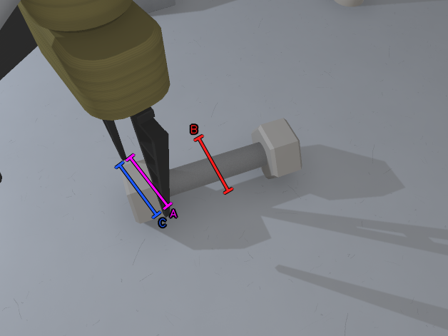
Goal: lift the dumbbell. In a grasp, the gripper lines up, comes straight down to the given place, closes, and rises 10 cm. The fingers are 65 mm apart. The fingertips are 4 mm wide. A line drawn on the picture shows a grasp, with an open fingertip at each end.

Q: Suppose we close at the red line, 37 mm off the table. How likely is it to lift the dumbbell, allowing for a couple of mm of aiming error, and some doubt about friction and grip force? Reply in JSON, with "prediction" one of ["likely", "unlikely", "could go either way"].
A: {"prediction": "unlikely"}
